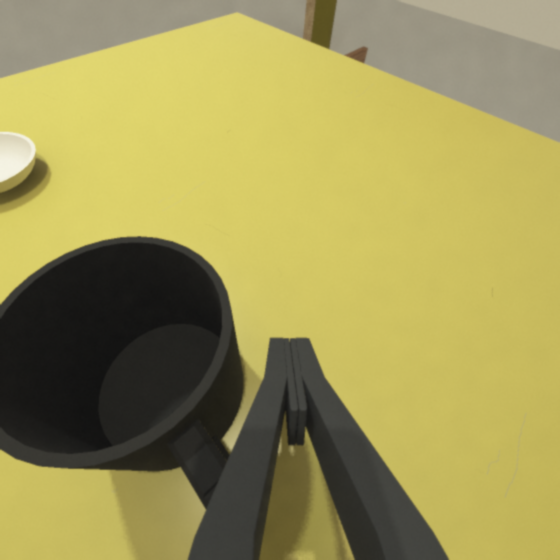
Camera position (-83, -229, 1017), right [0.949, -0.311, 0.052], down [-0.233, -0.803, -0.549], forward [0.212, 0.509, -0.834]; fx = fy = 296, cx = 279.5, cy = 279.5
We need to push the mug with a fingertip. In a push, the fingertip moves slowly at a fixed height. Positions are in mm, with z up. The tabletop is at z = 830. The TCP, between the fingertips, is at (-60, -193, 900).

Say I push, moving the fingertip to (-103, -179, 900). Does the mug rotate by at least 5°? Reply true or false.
false

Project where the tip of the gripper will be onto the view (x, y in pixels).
(178, 352)

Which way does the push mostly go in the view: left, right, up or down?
left

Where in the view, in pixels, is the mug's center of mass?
(159, 377)
